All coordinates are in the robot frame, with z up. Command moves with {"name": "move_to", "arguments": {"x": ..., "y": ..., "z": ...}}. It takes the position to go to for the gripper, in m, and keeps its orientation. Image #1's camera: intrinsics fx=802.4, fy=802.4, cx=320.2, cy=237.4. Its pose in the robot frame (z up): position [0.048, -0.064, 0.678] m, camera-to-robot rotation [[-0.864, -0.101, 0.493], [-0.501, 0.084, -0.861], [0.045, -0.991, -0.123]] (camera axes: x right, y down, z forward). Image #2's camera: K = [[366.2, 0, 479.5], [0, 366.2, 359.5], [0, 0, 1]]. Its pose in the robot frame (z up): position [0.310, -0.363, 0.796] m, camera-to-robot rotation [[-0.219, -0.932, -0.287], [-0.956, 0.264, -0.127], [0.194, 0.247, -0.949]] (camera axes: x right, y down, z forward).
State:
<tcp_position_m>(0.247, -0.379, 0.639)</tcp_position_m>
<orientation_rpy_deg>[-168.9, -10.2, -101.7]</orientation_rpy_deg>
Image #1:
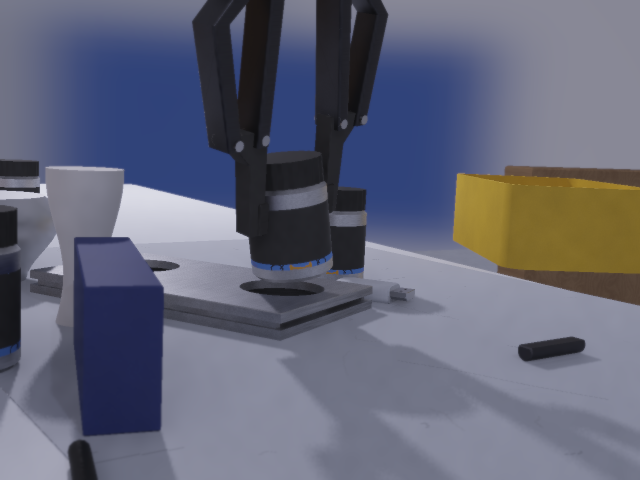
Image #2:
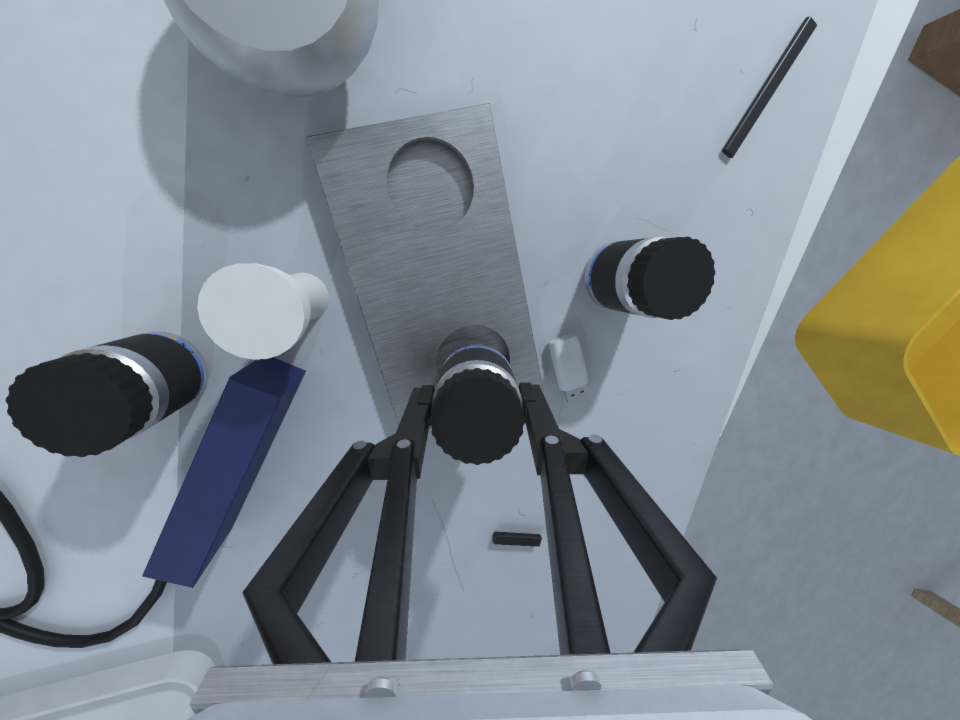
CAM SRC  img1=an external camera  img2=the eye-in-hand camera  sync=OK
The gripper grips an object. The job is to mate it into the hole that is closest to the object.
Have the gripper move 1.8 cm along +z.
{"name": "move_to", "arguments": {"x": 0.247, "y": -0.379, "z": 0.657}}
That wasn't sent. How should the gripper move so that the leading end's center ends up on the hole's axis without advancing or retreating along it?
{"name": "move_to", "arguments": {"x": 0.254, "y": -0.381, "z": 0.639}}
